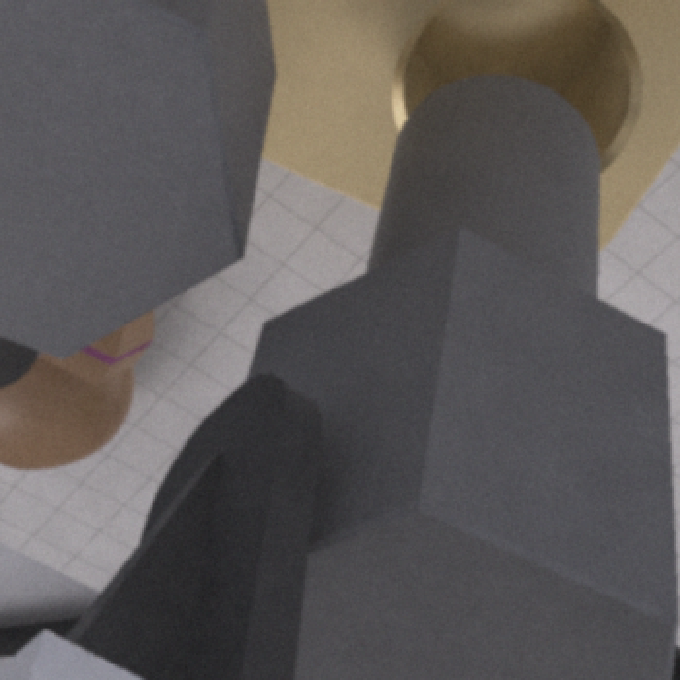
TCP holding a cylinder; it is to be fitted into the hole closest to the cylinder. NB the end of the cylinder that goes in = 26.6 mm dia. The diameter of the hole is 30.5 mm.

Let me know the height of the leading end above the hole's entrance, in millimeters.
13 mm
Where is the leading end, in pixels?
(496, 171)
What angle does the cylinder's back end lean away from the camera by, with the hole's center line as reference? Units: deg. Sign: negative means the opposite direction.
-1.4
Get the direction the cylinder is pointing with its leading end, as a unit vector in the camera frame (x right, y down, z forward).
[0.08, -0.67, 0.74]
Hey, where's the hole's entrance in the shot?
(517, 97)
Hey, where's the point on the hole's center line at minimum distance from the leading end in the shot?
(521, 145)
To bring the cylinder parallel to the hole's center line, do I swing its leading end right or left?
Left
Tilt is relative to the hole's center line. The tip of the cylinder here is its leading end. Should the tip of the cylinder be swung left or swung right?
It should be swung left.
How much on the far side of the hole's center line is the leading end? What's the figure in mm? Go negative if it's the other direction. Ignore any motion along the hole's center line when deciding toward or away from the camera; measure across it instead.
3
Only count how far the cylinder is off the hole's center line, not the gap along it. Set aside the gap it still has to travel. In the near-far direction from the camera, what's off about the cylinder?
It's too far from the camera.
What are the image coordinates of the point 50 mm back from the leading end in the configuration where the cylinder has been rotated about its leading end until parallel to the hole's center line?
(510, 427)
